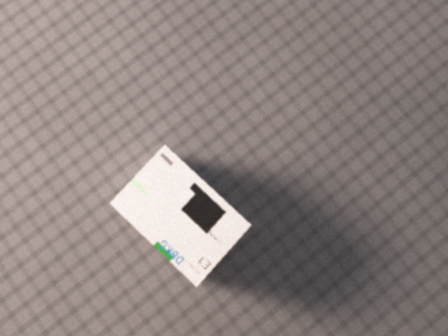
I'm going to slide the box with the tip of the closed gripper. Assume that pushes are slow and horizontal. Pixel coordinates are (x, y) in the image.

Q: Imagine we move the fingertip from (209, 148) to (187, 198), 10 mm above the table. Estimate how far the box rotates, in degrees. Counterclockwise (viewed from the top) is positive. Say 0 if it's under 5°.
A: 0
